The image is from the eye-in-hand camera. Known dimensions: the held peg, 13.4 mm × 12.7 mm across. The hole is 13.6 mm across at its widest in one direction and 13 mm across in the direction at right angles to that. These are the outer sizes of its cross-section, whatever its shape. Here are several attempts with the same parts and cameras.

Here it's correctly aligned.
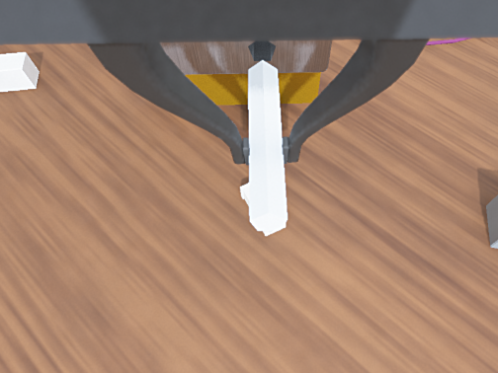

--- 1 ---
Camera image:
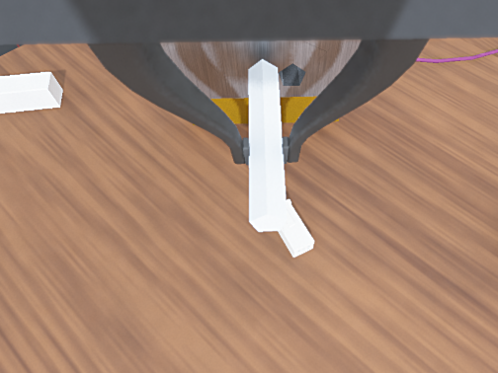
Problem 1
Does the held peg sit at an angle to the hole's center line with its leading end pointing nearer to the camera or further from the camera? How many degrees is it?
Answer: 1 degree nearer

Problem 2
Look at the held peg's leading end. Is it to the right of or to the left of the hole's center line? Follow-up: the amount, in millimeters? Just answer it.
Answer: 13.6 mm left

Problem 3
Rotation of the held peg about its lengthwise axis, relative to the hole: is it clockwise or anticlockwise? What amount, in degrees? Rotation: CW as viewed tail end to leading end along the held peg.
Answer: 2 degrees anticlockwise

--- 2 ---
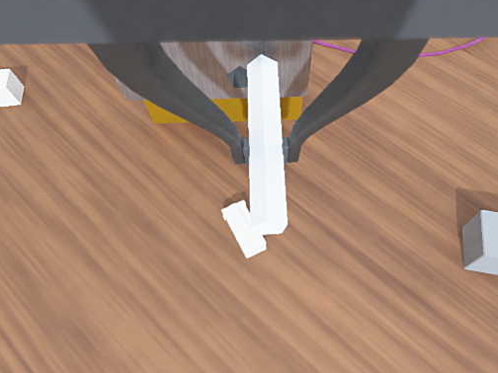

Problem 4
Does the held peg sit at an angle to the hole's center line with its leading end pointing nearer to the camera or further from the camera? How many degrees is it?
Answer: 3 degrees nearer

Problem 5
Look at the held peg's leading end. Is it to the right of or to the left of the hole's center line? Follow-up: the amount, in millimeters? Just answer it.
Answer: 10.5 mm right

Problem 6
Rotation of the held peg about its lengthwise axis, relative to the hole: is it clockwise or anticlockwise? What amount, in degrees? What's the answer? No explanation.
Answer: 5 degrees anticlockwise

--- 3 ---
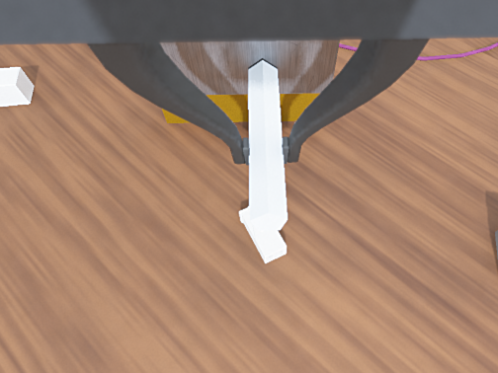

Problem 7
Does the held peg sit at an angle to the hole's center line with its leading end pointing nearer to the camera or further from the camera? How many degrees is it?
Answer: 0 degrees

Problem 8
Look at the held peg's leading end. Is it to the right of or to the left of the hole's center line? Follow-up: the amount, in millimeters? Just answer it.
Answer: 0.1 mm right

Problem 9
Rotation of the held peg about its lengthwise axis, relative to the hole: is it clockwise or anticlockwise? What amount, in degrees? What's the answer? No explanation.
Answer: 0 degrees

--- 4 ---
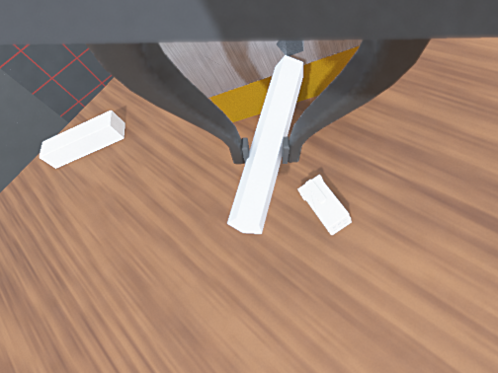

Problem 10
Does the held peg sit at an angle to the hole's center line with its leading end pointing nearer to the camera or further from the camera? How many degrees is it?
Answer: 4 degrees nearer

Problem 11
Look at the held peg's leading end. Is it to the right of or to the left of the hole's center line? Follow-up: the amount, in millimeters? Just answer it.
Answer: 1.5 mm left

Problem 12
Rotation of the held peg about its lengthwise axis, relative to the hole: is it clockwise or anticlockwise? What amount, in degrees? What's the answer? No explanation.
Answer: 2 degrees anticlockwise
